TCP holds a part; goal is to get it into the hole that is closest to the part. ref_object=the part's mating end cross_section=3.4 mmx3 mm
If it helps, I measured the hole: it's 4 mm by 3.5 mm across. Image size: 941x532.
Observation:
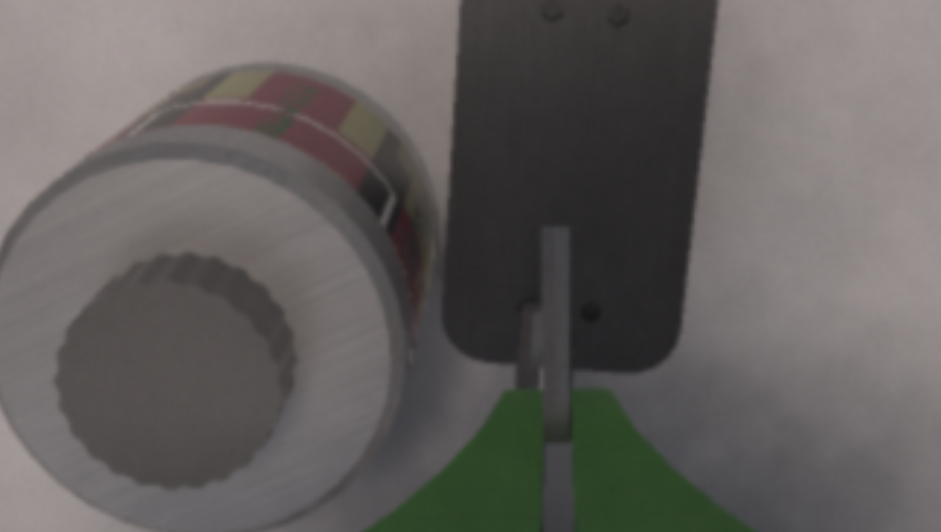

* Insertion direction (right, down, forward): [0.02, -0.28, 0.96]
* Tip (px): (564, 349)
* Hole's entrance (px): (590, 312)
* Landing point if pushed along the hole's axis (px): (563, 301)
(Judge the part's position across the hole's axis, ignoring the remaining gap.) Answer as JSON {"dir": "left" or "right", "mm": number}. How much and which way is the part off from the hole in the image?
{"dir": "left", "mm": 5}
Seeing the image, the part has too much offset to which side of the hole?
The left
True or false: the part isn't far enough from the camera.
True
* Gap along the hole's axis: 22 mm
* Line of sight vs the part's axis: 7.7°
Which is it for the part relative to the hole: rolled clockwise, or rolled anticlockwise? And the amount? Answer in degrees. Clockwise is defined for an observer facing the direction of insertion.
Can't tell exactly from this view: somewhere between 23.0° clockwise and 14.0° anticlockwise. I'd look again from closer, or from another side.
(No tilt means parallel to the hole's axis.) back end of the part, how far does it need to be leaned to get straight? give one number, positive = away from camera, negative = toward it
+14.6°
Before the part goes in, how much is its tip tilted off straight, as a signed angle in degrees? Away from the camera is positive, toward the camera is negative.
+14.6°
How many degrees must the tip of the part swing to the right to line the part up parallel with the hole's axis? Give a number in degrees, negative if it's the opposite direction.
-0.6
